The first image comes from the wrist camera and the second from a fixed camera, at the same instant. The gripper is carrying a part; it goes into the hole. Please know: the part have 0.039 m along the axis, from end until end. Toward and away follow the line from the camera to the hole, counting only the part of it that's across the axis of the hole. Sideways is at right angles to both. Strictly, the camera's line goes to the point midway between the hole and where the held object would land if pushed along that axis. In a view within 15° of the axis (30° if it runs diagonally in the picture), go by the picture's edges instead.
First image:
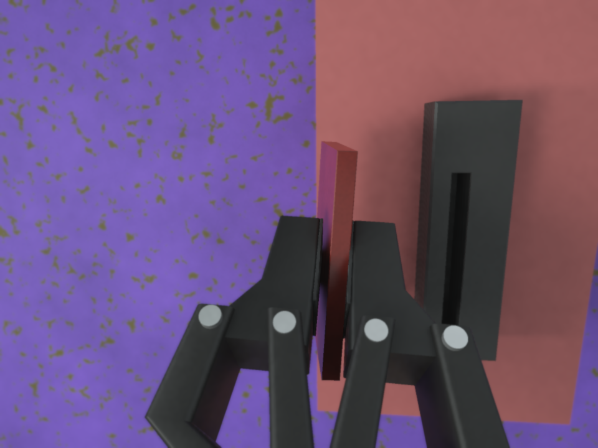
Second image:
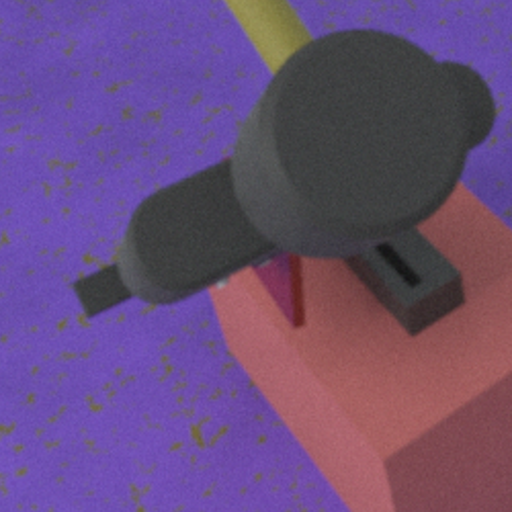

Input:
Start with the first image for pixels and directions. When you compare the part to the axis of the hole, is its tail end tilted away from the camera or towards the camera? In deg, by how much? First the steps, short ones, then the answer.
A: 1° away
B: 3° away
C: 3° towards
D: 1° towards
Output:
Leading end at [323, 230]
30 mm back along its center line: [334, 261]
If it were straight, that would be at [317, 260]
The difference has a component of 5.6 px away from the camera
At about 3.87 px/mm, that's 5.6 / 3.87 = 1.4 mm
Its tail end leans asin(1.4 / 30) = 3° that way, so its leading end points towards the camera
Final answer: B
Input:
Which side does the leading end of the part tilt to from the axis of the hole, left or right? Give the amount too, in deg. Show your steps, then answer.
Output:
Leading end at [323, 230]
30 mm back along its center line: [334, 261]
If it were straight, that would be at [317, 260]
The difference has a component of 15.7 px right
At about 3.98 px/mm, that's 15.7 / 3.98 = 3.9 mm
Its tail end leans asin(3.9 / 30) = 7° that way, so its leading end points left
Final answer: left, 7°
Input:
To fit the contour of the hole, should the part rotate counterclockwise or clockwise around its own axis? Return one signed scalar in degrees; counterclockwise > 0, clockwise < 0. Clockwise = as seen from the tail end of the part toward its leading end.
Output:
4
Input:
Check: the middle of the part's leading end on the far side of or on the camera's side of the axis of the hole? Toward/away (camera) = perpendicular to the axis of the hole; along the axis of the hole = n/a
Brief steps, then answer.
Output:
The first image: leading end at [323, 230], hole at [454, 263]
The second image: leading end at [266, 279], hole at [376, 240]
Let g be the gap along the axis, d the offset away from the first image's camera, and s the offset to the right in the first image
s ≈ -35.4 mm
In the first image it looks -30.3 mm out along the axis: 0.39 g + 0.87 d + 0.29 s = -30.3
In the second image it looks -5.1 mm out along the axis: 0.69 g - 0.53 d + 0.5 s = -5.1
Solving: g = 0.4 mm, d = -23.2 mm
Final answer: camera's side
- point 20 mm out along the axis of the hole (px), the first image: [472, 287]
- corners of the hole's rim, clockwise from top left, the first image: [452, 172], [470, 172], [457, 345], [440, 344]
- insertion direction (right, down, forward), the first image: [0.10, -0.23, 0.97]
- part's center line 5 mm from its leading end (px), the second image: [265, 269]
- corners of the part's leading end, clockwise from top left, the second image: [229, 237], [240, 233], [305, 325], [294, 330]
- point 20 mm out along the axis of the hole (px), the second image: [368, 203]
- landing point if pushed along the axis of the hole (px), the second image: [266, 280]
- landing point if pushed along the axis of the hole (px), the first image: [323, 230]
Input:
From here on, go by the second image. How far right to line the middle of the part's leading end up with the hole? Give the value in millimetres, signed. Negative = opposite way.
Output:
42.0
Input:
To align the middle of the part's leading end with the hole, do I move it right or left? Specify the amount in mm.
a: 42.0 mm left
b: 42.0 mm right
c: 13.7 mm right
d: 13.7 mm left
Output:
b
